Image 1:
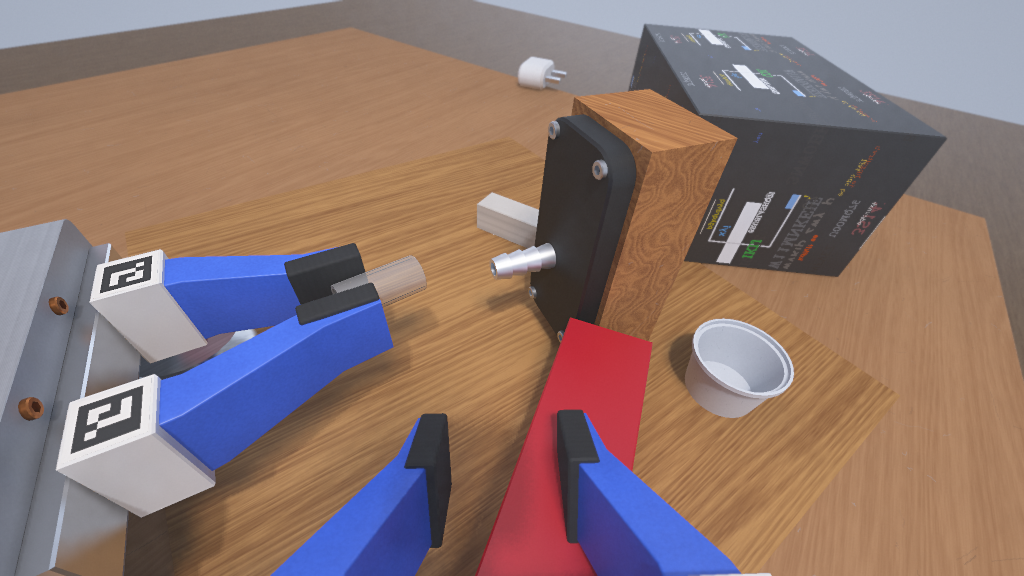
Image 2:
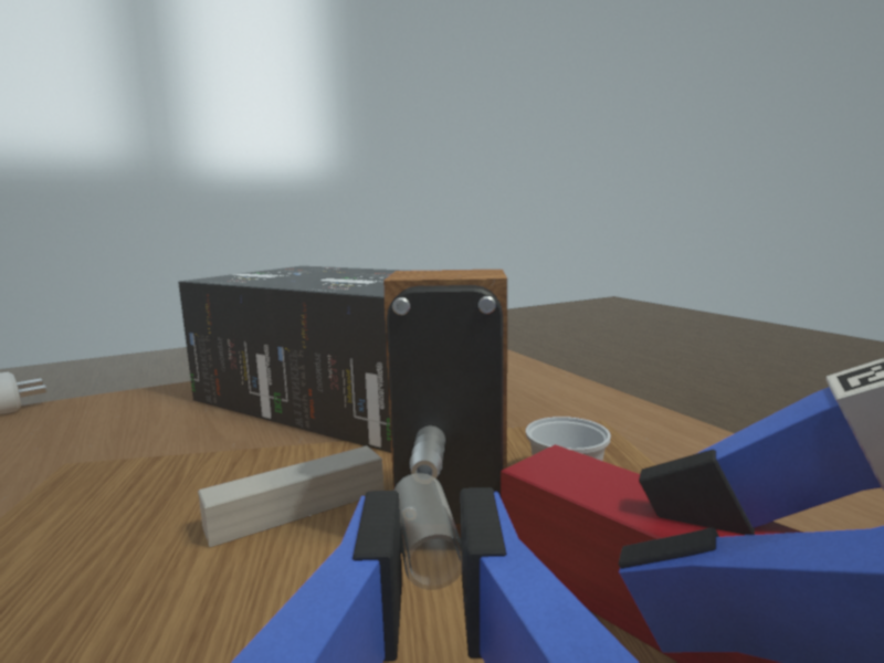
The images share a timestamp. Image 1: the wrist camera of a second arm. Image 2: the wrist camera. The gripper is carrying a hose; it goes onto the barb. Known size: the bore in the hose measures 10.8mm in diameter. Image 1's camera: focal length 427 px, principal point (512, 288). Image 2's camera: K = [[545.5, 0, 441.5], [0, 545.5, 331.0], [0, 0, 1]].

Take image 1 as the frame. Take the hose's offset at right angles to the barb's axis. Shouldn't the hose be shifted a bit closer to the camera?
No

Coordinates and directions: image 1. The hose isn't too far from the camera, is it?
No, it isn't.

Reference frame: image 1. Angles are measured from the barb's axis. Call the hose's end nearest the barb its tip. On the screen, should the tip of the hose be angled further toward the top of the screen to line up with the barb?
No

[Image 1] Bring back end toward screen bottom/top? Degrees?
Toward screen top, 9°

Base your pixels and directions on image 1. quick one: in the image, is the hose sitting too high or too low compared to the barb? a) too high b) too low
a

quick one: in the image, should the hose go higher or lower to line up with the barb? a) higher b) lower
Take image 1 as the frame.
b

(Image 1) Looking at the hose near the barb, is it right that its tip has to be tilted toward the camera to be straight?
Yes

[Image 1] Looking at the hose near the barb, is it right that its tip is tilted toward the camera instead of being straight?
No
